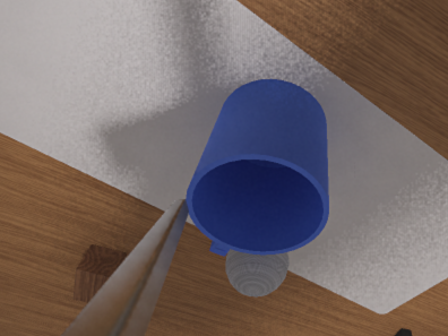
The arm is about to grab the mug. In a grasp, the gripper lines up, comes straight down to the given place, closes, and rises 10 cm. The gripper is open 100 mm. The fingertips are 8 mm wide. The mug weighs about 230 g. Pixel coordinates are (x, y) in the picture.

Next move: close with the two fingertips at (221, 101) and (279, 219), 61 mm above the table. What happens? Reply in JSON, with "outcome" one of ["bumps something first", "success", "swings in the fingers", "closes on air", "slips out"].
{"outcome": "bumps something first"}
